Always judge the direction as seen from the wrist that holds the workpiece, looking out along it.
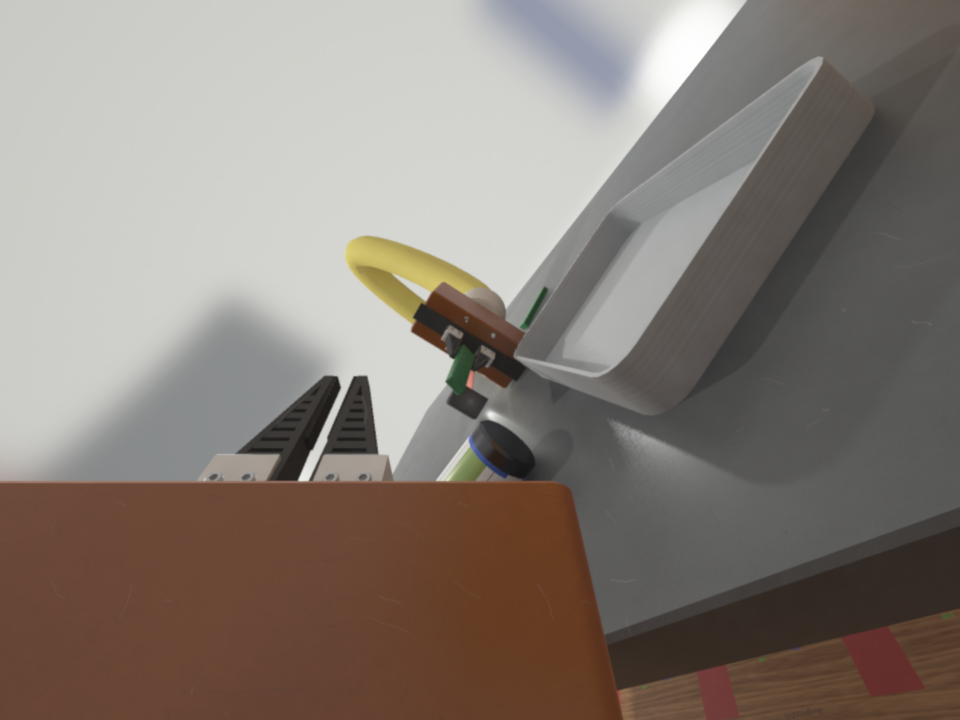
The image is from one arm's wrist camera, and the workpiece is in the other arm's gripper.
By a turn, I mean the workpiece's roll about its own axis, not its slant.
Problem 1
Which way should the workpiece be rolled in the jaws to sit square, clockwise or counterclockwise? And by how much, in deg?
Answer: clockwise, 17 deg
